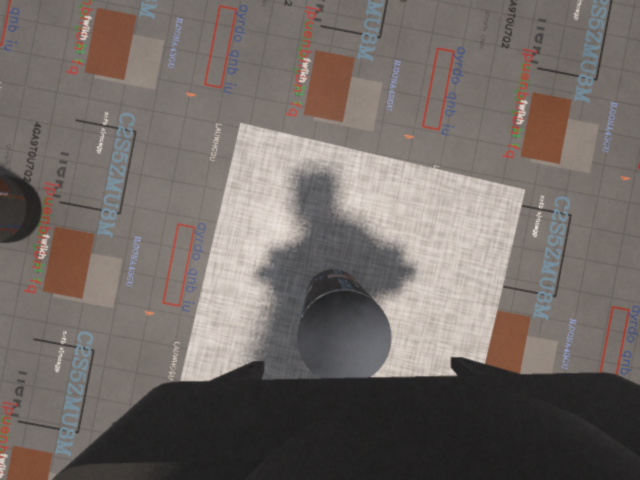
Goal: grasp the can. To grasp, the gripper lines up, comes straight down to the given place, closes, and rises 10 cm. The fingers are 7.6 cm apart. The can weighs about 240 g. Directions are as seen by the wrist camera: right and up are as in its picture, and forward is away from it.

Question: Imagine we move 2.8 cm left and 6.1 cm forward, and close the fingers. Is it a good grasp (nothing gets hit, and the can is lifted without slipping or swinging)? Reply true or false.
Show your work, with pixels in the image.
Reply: Open fingertips: [236, 325] and [362, 322]
Their height above the table: 12.0 cm
Way in: a finger hits the can at [365, 325].
Answer: false

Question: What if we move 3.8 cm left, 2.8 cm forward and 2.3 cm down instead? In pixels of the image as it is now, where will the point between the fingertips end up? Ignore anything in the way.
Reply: [275, 387]

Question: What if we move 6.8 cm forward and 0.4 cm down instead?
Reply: [344, 328]

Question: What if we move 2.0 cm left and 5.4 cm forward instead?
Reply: [312, 327]
